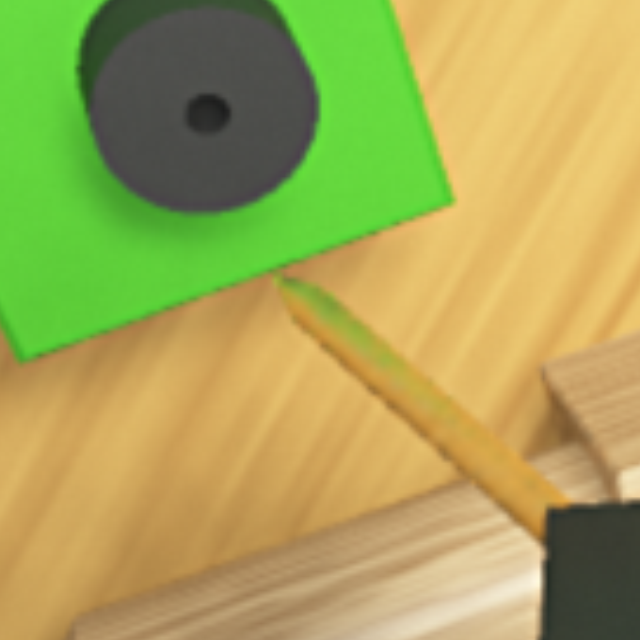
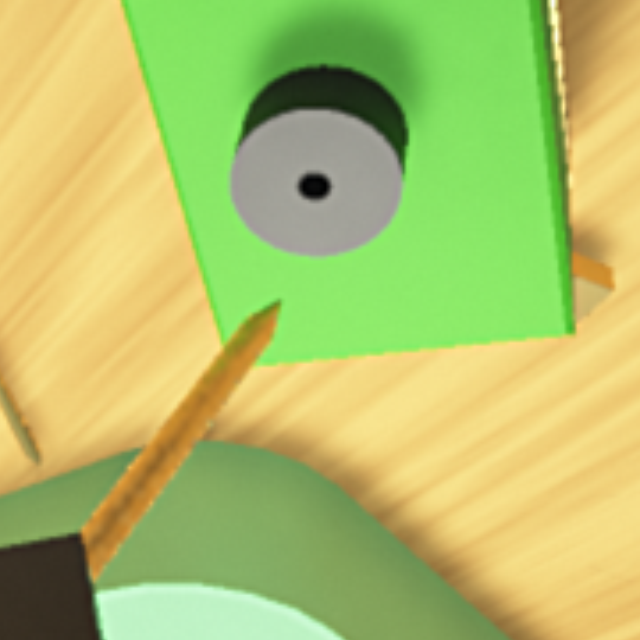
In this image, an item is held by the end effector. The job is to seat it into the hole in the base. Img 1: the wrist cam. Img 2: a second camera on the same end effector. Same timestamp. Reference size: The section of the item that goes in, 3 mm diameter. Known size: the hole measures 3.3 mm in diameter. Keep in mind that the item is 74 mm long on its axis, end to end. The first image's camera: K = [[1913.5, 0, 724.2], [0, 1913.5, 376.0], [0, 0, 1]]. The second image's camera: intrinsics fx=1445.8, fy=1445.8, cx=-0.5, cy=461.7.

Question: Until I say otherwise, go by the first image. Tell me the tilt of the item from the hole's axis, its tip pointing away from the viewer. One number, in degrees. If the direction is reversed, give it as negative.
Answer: -5
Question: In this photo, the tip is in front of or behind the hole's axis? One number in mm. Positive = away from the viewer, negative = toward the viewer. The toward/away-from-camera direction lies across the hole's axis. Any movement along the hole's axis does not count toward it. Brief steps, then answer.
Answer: The first image: tip at (276, 276), hole at (207, 114)
The second image: tip at (279, 301), hole at (314, 186)
Let g be the gap along the axis, d the offset away from the first image's camera, and s the offset to the right in the first image
s ≈ 0.3 mm
In the first image it looks 11.3 mm out along the axis: 0.43 g + 0.9 d = 11.3
In the second image it looks 9.9 mm out along the axis: 0.54 g - 0.79 d + 0.29 s = 9.9
Solving: g = 21.5 mm, d = 2.3 mm
Answer: 2.3
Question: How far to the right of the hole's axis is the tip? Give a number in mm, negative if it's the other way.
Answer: 0.3
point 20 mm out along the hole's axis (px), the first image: (256, 239)
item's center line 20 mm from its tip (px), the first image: (438, 418)
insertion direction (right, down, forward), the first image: [-0.37, -0.52, 0.77]
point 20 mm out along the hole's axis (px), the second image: (290, 310)
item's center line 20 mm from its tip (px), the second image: (174, 441)
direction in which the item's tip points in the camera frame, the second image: [0.52, -0.61, 0.60]
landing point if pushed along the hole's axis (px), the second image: (306, 167)
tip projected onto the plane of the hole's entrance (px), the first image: (221, 138)
